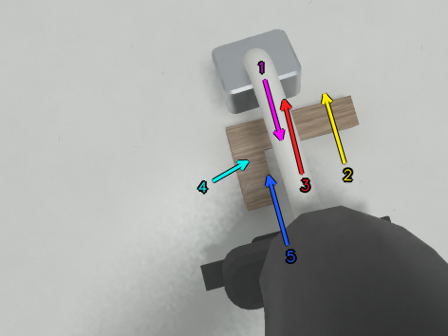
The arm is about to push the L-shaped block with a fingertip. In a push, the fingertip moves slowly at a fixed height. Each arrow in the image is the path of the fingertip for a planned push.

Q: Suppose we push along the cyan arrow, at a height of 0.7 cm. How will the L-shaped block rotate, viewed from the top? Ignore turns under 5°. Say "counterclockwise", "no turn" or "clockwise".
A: no turn
